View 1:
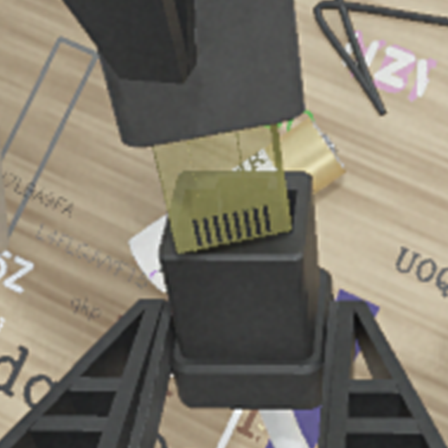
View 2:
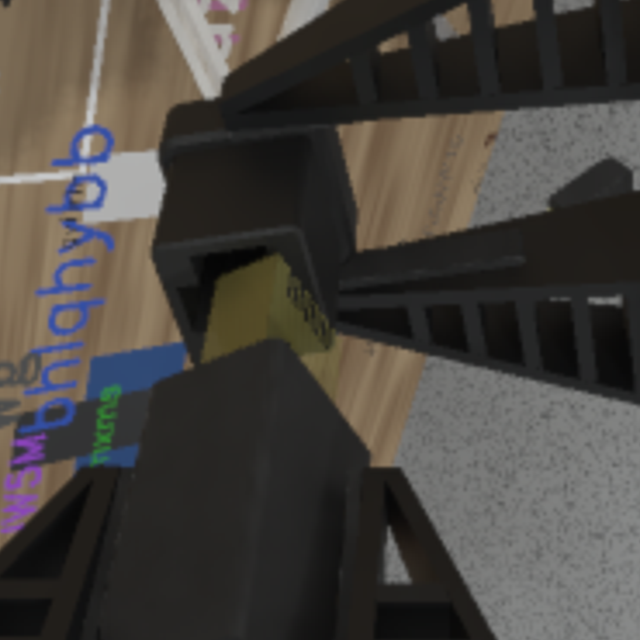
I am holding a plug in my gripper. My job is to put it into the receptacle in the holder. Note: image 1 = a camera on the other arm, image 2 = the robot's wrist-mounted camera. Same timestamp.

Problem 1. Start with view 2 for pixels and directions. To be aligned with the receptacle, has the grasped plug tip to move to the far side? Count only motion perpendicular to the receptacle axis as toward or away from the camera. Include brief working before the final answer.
View 2: tip at x=281, y=308, receptacle at x=244, y=303
View 1: tip at x=230, y=223, receptacle at x=237, y=210
Let g be the gap along the axis, d the offset away from view 2's camera, and s the offset to the right in view 2
s ≈ 3.5 mm
In view 2 it looks -0.1 mm out along the axis: 0.62 g + 0.79 d - 0.02 s = -0.1
In view 1 it looks -1.0 mm across the axis (right is positive): -0.84 d - 0.55 s = -1.0
Solving: g = 1.4 mm, d = -1.1 mm
=> Yes
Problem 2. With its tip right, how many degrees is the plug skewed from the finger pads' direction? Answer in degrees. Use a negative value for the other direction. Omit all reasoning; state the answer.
0
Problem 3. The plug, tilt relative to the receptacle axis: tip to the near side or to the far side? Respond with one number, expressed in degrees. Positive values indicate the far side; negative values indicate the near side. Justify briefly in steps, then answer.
If it were straight, the plug would be seen about 38° from end-on
It's seen about 40° from end-on
Its rear end leans 40 - 38 = 2° to the far side, so its tip points to the near side
=> -2
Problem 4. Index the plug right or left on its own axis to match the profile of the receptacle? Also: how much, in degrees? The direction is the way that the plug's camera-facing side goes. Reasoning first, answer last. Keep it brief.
Across its tip, its midline runs from x=241, y=324 to x=321, y=292
Matched to the receptacle, that would run from x=235, y=313 to x=326, y=302
So it's rolled about 17° left
=> Right, 17 degrees
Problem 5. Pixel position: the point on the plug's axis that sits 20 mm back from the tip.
x=259, y=459
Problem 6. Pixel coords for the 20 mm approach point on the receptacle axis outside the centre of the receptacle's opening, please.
x=223, y=447
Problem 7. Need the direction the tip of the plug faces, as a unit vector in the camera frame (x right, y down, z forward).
[0.00, -0.73, 0.69]
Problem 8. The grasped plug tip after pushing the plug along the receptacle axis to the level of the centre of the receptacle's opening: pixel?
x=282, y=299
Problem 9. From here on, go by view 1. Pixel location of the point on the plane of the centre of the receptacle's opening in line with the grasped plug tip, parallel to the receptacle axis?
x=231, y=233
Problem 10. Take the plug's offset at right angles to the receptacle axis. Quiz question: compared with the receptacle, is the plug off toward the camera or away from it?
Toward it
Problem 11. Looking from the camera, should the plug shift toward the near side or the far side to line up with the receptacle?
Far side
